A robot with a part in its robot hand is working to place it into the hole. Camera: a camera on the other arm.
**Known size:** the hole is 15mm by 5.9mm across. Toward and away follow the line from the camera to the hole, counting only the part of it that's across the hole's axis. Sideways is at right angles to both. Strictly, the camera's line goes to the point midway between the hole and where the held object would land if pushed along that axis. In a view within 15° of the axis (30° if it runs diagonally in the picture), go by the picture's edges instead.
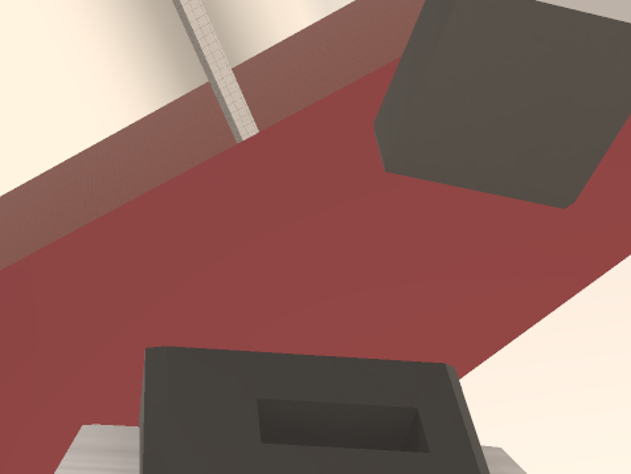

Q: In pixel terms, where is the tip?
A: (468, 170)

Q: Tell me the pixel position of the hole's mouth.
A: (341, 424)

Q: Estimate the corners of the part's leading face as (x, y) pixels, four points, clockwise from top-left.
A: (374, 133), (545, 170), (564, 209), (385, 171)

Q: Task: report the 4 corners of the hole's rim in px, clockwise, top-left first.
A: (256, 398), (417, 407), (429, 452), (261, 443)

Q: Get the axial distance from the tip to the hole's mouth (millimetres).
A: 24.1

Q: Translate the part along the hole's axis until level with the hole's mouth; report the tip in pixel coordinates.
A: (387, 411)

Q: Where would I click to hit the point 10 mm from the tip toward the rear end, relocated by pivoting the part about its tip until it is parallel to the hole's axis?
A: (514, 33)

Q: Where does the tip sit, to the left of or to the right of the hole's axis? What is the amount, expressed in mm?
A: 3.5 mm right

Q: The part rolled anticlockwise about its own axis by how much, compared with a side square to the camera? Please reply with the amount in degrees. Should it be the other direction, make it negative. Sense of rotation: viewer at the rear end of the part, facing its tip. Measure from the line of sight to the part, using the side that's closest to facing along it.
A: 25

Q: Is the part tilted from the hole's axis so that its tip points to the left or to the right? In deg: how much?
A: 9 degrees left

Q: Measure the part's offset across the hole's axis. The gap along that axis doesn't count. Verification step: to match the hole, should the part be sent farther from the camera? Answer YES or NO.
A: NO

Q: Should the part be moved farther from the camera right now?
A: No

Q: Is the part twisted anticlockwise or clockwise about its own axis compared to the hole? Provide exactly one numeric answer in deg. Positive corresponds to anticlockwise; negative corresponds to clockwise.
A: 0
